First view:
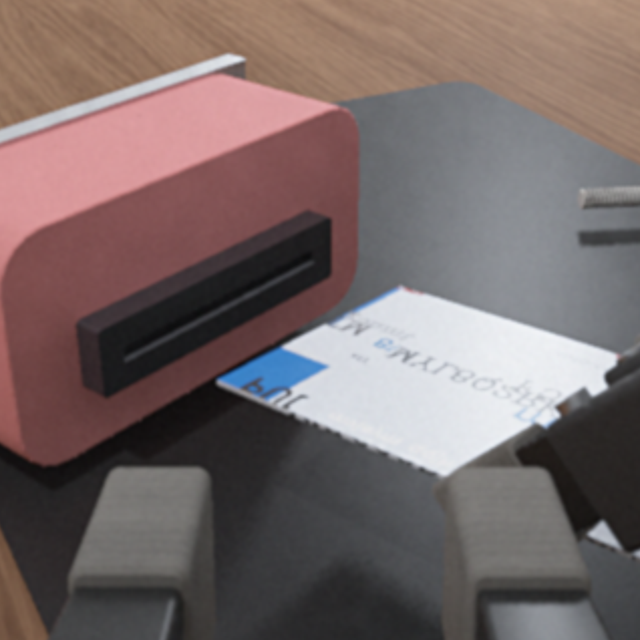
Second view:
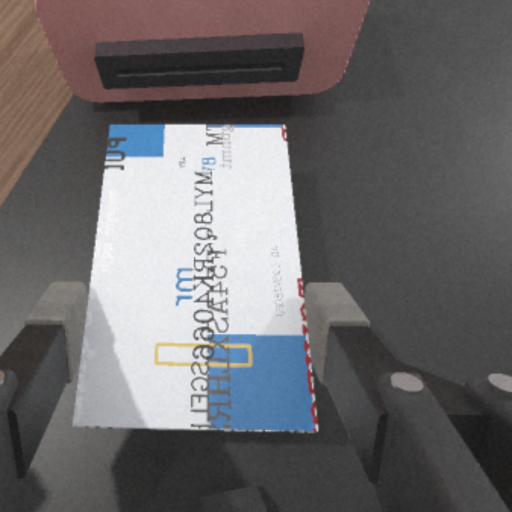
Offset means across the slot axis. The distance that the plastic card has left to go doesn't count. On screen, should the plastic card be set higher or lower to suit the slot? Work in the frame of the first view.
lower
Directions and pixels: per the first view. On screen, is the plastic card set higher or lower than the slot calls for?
higher
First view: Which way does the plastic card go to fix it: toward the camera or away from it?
Away from the camera, 1 mm.
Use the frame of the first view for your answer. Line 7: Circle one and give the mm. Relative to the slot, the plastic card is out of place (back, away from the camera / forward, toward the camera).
Forward, toward the camera, 1 mm
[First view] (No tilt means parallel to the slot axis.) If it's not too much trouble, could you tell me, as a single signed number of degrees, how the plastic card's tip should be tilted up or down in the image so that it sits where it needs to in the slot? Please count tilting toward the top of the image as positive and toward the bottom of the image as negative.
+2°
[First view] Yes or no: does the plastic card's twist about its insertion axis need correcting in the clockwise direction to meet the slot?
No
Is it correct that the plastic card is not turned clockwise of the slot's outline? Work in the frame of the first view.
No
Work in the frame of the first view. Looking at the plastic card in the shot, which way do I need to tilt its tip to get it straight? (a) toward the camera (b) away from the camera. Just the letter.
a
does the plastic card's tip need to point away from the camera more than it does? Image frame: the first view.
no
